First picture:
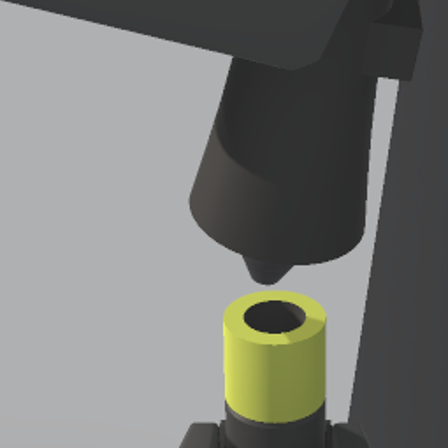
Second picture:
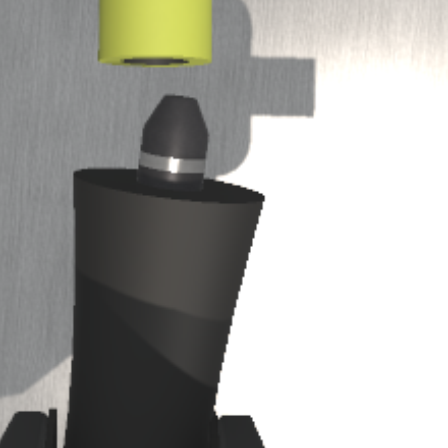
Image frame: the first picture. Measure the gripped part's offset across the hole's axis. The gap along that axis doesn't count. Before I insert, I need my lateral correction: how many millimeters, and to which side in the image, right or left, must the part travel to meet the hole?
0.9 mm, right
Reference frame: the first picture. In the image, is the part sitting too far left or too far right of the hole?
Left
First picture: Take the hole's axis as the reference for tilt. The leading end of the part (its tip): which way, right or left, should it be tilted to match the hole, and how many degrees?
Right, 9°
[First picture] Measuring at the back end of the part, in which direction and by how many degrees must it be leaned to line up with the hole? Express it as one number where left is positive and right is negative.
+9°
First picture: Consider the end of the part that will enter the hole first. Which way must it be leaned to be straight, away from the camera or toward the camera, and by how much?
Toward the camera, 7°
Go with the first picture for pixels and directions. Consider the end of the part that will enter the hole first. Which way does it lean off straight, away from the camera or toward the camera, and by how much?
Away from the camera, 7°
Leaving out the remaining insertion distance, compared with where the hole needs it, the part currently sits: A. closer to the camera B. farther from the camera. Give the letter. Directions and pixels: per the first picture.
B
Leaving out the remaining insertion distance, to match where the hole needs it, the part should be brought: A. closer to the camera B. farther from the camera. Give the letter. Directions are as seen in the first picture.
A
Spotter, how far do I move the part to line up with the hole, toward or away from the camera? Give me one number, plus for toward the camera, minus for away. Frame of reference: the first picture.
+2.2 mm
